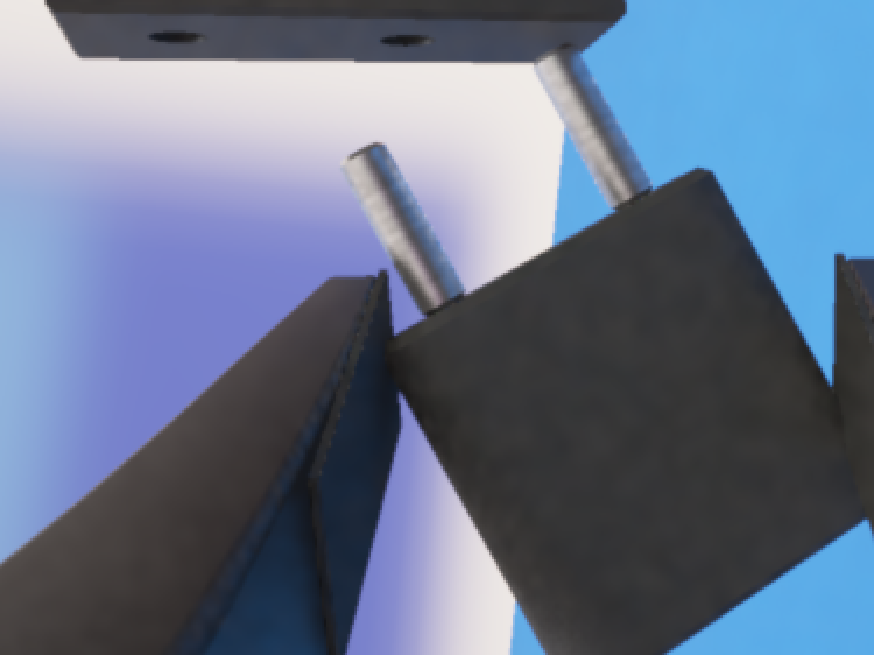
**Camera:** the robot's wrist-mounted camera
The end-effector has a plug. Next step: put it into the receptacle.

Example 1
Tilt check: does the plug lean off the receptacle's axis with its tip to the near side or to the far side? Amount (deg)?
Near side, 1°
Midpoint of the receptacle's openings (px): (294, 39)
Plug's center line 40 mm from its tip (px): (682, 505)
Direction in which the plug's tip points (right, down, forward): [-0.48, -0.87, 0.00]

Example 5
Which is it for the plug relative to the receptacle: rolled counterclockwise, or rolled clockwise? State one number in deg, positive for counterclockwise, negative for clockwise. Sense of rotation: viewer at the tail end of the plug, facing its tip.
0
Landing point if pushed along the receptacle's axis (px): (456, 39)
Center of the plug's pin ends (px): (457, 100)

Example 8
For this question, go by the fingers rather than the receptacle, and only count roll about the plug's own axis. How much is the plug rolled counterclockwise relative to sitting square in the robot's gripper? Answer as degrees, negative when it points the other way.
-16
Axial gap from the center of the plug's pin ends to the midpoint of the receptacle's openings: 5 mm
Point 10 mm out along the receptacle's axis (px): (296, 156)

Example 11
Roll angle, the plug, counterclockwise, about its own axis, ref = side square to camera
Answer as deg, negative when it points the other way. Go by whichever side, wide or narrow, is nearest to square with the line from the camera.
-12
